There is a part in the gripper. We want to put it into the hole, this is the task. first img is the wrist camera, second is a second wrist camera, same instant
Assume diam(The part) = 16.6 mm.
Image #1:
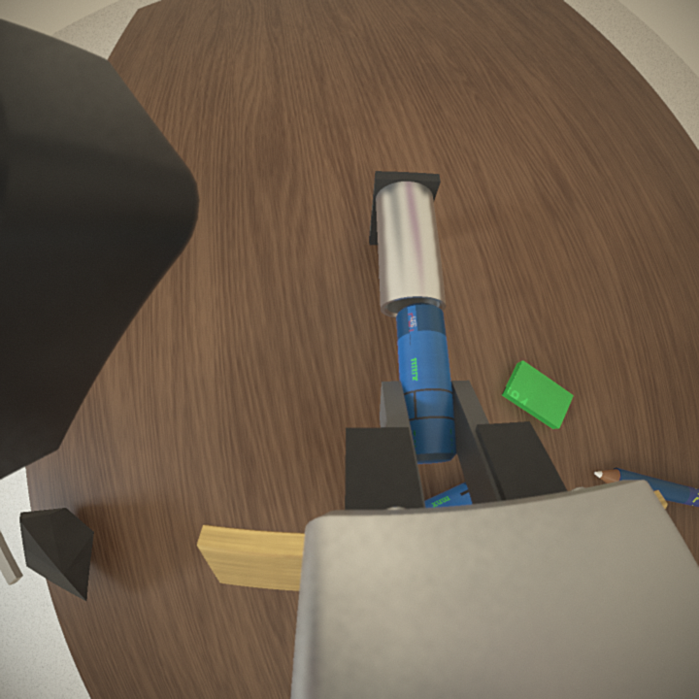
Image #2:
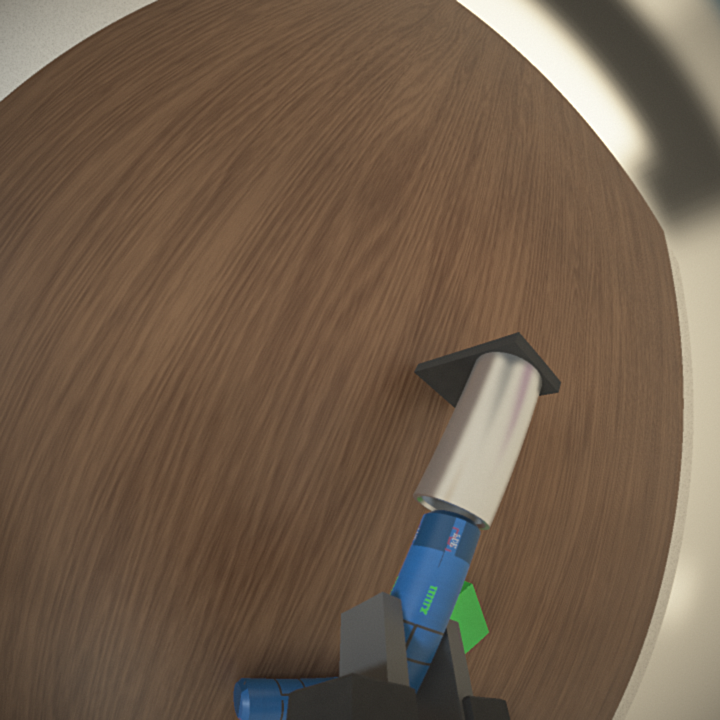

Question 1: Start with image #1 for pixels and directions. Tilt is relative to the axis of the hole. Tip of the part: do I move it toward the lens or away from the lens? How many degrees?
Toward the lens, 9°
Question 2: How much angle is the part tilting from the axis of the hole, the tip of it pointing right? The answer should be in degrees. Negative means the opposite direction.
-1
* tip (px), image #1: [419, 311]
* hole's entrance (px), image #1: [413, 308]
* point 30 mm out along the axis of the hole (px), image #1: [417, 394]
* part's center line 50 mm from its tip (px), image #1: [429, 458]
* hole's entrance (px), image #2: [450, 512]
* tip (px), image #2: [453, 519]
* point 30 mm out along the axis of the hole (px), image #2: [398, 611]
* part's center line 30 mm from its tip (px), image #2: [412, 622]
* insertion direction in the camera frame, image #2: [0.48, -0.76, 0.43]
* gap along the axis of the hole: 1.2 mm
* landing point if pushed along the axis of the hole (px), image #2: [455, 516]
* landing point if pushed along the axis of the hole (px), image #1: [419, 308]
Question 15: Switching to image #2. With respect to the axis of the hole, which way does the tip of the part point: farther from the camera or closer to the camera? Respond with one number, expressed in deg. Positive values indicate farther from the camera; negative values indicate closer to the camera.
7
